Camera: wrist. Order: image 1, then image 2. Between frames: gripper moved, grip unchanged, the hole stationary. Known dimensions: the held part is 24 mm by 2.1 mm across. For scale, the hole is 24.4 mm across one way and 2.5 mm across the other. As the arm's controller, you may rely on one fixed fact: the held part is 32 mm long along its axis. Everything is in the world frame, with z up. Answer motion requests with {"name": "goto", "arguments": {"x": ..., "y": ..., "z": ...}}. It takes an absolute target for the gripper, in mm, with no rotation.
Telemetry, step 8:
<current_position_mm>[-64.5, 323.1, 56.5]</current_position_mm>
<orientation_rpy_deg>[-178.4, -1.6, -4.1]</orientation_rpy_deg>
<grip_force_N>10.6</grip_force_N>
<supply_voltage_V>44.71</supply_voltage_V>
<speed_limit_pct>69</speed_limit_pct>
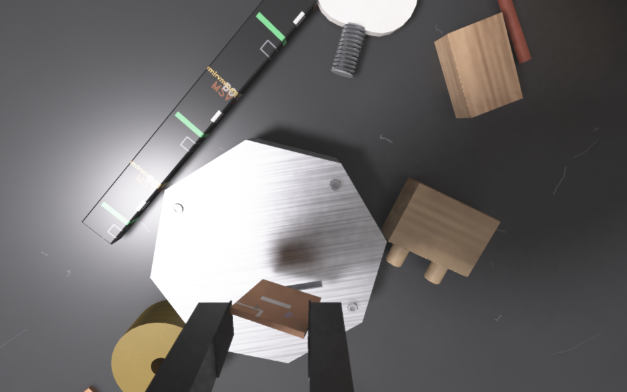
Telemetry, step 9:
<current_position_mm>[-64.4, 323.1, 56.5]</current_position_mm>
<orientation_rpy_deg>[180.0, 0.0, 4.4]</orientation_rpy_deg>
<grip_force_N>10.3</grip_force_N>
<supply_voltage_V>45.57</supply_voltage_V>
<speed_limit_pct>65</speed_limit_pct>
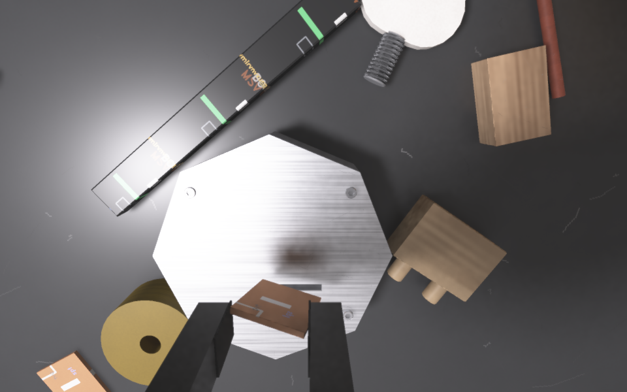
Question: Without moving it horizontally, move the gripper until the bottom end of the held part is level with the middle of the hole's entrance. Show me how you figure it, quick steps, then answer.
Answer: Now at [-64.4, 323.1, 56.5]
Move by [0.0, 0.0, -9.4]
x: -64.4 + 0.0 = -64.4
y: 323.1 + 0.0 = 323.1
z: 56.5 - 9.4 = 47.1
Answer: {"name": "goto", "arguments": {"x": -64.4, "y": 323.1, "z": 47.1}}
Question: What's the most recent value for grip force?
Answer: 10.3 N
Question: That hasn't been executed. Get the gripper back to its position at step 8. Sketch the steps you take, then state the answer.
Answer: Now at [-64.4, 323.1, 56.5]
Move by [-0.1, 0.0, 0.0]
x: -64.4 - 0.1 = -64.5
y: 323.1 + 0.0 = 323.1
z: 56.5 + 0.0 = 56.5
Answer: {"name": "goto", "arguments": {"x": -64.5, "y": 323.1, "z": 56.5}}
